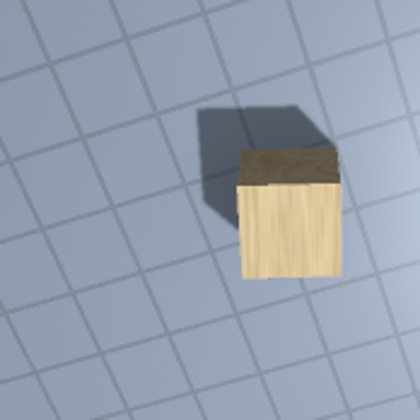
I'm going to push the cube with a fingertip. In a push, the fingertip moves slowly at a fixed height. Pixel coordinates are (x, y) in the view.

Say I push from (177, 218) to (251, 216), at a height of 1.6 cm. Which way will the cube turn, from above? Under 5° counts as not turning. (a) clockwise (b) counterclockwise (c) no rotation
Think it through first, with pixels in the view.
In the view, it goes mostly right.
The center of mass is at (290, 211).
The push's line passes through the center of mass.
Pushing right, through the center of mass, slides it with almost no turn.
Answer: c
